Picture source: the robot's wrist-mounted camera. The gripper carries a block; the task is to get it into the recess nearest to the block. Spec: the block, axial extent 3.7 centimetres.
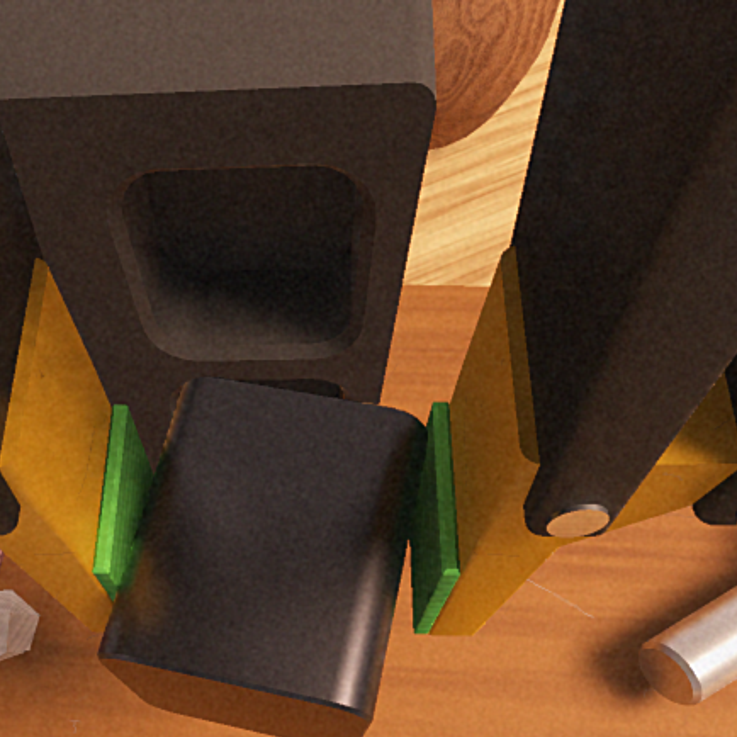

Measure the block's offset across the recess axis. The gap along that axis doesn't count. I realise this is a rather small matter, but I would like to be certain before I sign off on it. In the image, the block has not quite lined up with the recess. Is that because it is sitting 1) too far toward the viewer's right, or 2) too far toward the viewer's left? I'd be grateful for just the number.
1
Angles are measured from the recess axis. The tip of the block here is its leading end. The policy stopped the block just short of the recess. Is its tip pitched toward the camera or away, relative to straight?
Its tip is pitched away from the camera.
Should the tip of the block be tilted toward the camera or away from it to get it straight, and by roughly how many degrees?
Toward the camera, 2.5°
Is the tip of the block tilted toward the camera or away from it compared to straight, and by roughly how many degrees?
Away from the camera, 2.5°
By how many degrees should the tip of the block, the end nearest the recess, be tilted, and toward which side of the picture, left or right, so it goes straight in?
12.1° to the left
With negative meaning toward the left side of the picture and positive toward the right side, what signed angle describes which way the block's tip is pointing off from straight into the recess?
+12.1°
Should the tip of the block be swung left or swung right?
It should be swung left.
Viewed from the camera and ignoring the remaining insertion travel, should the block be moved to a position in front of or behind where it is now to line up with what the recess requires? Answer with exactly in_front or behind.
behind
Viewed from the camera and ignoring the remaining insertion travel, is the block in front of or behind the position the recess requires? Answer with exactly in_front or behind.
in_front
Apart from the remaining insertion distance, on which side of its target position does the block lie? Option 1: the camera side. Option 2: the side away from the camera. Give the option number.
1
